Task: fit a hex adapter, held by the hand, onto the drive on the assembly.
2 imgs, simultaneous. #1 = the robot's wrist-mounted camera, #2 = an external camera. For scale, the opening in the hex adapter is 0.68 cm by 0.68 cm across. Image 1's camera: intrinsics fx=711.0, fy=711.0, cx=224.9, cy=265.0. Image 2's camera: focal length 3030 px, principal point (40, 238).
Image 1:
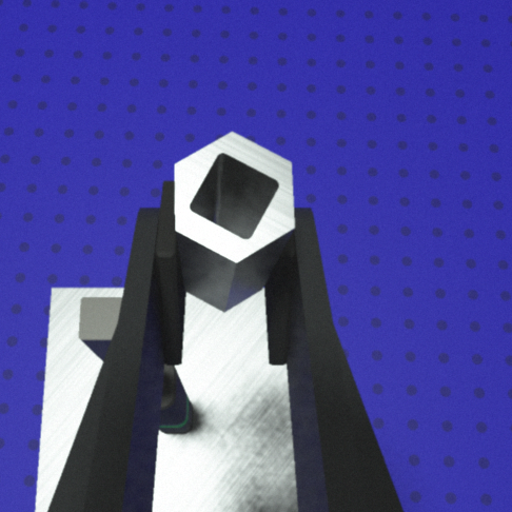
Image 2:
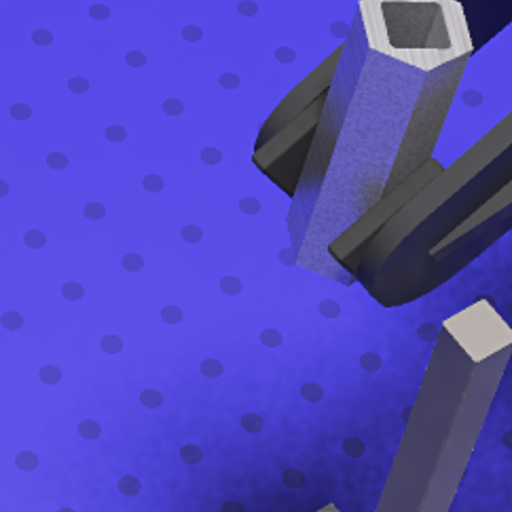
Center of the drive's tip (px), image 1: (101, 318)
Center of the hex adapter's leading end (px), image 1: (223, 269)
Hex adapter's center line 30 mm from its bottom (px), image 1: (231, 216)
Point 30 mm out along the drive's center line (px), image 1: (53, 255)
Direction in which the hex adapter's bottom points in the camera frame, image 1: [-0.03, 0.19, 0.98]
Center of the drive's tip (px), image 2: (480, 330)
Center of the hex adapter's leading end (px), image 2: (337, 243)
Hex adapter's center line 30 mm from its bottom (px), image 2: (398, 71)
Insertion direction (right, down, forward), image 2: [-0.08, 0.56, 0.83]
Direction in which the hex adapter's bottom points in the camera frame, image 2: [-0.15, 0.62, 0.77]
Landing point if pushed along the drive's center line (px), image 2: (336, 247)
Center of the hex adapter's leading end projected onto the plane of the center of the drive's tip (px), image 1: (223, 270)
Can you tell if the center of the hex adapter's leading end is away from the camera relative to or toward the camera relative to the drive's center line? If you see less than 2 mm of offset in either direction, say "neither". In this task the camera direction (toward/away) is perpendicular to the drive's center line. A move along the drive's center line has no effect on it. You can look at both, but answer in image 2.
Away
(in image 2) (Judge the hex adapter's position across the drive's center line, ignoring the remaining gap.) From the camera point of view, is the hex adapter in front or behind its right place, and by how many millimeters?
Behind, 5 mm
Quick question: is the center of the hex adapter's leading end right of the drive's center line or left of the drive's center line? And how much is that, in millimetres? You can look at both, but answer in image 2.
Left, 19 mm
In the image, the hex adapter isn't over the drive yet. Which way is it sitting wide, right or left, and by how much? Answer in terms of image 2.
Left, 19 mm
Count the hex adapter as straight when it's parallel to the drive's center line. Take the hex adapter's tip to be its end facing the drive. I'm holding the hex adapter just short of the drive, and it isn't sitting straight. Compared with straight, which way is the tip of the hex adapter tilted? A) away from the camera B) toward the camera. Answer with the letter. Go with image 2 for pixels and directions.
B
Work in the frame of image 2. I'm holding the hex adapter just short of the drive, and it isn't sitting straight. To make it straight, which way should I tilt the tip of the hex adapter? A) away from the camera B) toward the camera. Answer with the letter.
A
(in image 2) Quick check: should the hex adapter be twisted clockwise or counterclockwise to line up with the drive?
counterclockwise
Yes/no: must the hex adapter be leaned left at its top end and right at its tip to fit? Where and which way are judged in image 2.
yes
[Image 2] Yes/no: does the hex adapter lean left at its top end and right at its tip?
no
